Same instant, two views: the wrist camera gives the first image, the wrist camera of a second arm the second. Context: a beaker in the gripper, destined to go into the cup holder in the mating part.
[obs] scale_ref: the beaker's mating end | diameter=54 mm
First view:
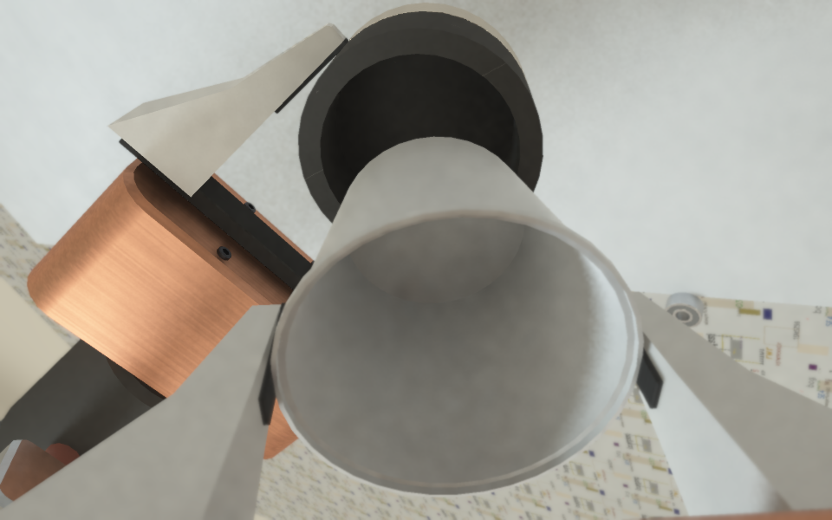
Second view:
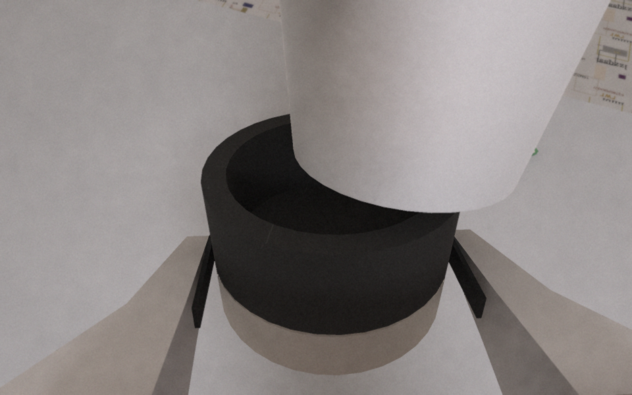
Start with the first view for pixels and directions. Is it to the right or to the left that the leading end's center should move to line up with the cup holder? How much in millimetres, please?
left, 6.7 mm
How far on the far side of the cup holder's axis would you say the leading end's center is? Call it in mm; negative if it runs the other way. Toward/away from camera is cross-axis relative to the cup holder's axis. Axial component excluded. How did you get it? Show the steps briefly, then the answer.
The first view: leading end at (434,226), cup holder at (419,156)
The second view: leading end at (402,153), cup holder at (332,166)
Let g be the gap along the axis, d the offset away from the first view's camera, and s the offset to the right in the first view
s ≈ 6.7 mm
In the first view it looks 18.9 mm out along the axis: 0.37 g + 0.93 d - 0.05 s = 18.9
In the second view it looks 3.4 mm out along the axis: 0.85 g - 0.36 d + 0.39 s = 3.4
Solving: g = 8.3 mm, d = 17.4 mm
Answer: 17.4
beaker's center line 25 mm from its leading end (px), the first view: (441,272)
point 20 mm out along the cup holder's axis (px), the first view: (414,185)
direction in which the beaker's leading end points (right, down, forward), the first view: [-0.05, -0.51, 0.86]
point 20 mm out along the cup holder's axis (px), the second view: (333,96)
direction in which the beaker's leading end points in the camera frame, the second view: [-0.07, 0.86, 0.51]
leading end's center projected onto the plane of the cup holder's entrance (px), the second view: (399,181)
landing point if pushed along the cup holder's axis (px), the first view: (435,214)
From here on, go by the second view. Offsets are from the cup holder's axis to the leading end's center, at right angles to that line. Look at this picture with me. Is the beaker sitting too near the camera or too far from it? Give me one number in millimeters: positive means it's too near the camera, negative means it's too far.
+5.3 mm
